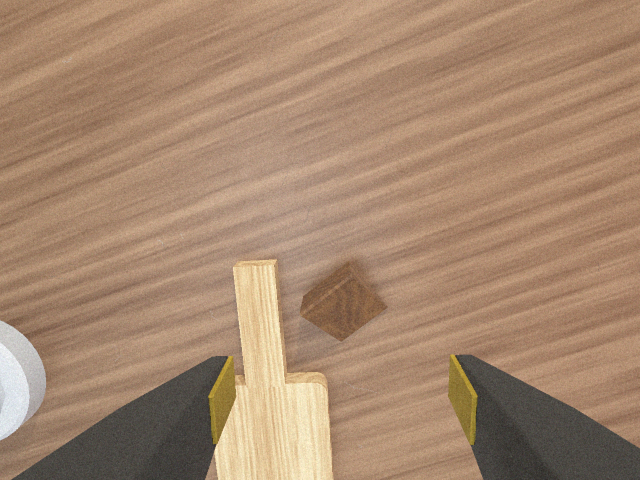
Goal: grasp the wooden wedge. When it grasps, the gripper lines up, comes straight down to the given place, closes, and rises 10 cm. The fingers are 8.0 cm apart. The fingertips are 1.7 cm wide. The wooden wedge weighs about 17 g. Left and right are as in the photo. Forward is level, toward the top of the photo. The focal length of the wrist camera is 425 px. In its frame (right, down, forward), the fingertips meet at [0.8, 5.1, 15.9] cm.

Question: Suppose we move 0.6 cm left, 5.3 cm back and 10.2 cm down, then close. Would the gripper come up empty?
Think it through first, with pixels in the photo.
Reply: Open fingertips: [266, 366] and [391, 366]
Their height above the table: 2.0 cm
Way in: clear.
Between the pads: nothing. They close 1.8 cm short of it.
Answer: Yes.

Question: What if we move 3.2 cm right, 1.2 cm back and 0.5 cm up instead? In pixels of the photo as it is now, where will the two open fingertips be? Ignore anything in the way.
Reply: [319, 413] and [539, 413]

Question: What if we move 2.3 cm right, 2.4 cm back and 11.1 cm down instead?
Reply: [312, 320] and [438, 319]

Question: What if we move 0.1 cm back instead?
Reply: [235, 379] and [448, 378]

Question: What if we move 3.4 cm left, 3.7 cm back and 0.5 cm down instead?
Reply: [160, 449] and [354, 450]

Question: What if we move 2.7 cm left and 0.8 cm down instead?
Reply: [174, 364] and [374, 362]

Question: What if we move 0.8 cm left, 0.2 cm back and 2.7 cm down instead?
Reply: [230, 348] and [413, 347]

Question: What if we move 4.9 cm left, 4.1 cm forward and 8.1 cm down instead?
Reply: [178, 228] and [324, 225]
